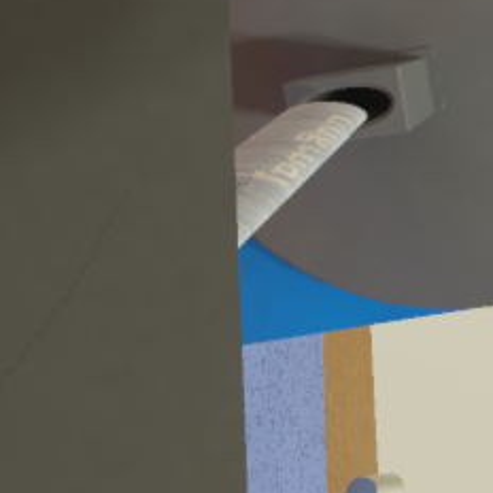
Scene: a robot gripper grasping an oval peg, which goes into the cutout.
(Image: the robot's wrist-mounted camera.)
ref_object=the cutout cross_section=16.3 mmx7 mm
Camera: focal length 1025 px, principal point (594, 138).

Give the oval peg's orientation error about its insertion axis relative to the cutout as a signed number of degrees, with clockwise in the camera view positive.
7°

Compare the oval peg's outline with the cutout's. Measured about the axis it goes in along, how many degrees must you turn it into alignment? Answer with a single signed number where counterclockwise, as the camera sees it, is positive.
+7 degrees

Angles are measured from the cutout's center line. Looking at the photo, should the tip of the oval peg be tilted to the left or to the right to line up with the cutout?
To the left.

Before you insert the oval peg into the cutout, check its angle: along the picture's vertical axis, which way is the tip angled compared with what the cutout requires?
Up

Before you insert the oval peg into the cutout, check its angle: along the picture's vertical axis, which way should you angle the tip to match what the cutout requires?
Down
